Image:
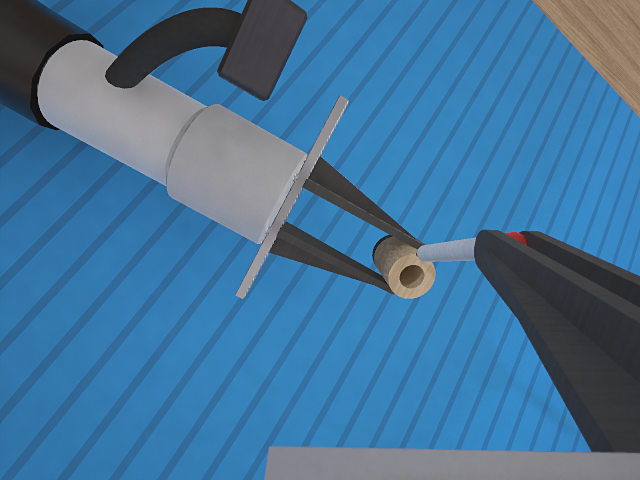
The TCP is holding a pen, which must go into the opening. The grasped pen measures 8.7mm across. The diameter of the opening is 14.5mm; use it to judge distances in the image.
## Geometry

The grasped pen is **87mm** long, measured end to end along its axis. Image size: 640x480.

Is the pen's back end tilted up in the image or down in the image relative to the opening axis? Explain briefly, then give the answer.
Leading end at (416, 254)
50 mm back along its center line: (459, 250)
If it were straight, that would be at (457, 294)
The difference has a component of 40.7 px up in the image
At about 2.24 px/mm, that's 40.7 / 2.24 = 18.2 mm
Its back end leans asin(18.2 / 50) = 21° that way, so its leading end points down in the image
Final answer: Up
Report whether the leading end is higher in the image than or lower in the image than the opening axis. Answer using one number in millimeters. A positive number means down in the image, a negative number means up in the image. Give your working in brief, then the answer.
Leading end at (416, 254), opening at (412, 276)
Gap along the axis ≈ 2.4 mm
Pushed straight in, it lands at (414, 252)
Its miss has a component of 23.8 px up in the image
Scale that way ≈ 1.66 px/mm
Offset = 23.8 / 1.66 = 14.3 mm
Final answer: -14.3
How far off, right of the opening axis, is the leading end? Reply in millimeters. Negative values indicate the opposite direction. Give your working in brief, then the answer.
Leading end at (416, 254), opening at (412, 276)
Gap along the axis ≈ 2.4 mm
Pushed straight in, it lands at (414, 252)
Its miss has a component of 0.6 px right
Scale that way ≈ 1.72 px/mm
Offset = 0.6 / 1.72 = 0.3 mm
Final answer: +0.3
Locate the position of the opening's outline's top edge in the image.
(412, 264)
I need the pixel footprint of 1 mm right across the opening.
1.7
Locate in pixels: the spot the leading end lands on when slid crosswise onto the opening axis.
(413, 278)
